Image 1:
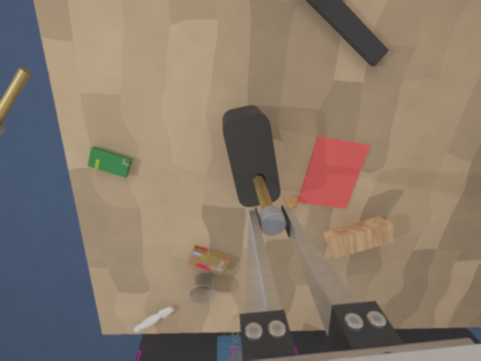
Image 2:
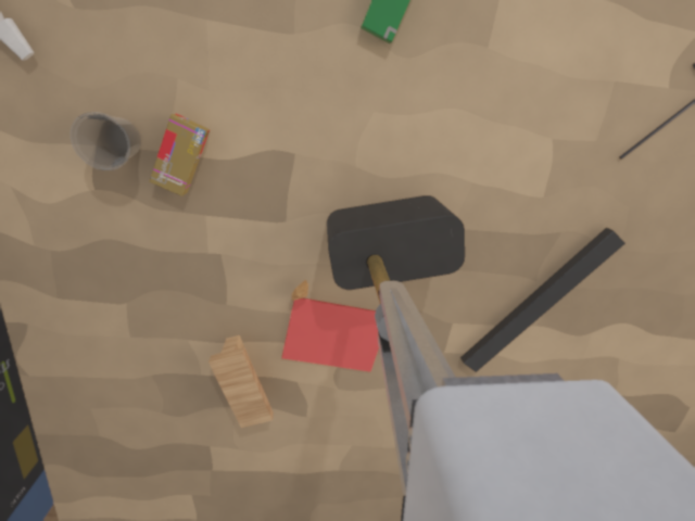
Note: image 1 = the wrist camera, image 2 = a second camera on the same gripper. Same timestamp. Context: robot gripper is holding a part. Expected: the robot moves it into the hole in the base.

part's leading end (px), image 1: (258, 180)
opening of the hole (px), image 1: (259, 179)
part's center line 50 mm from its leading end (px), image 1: (267, 208)
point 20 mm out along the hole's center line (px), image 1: (263, 188)
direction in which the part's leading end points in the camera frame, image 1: [-0.07, -0.39, 0.92]
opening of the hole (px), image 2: (374, 262)
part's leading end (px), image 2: (374, 261)
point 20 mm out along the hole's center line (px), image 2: (378, 276)
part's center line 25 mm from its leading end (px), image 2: (380, 279)
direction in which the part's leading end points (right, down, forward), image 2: [-0.07, -0.39, 0.92]
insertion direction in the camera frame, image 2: [-0.07, -0.39, 0.92]
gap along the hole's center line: 1.9 mm
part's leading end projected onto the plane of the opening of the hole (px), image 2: (374, 260)
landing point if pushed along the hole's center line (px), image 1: (257, 179)
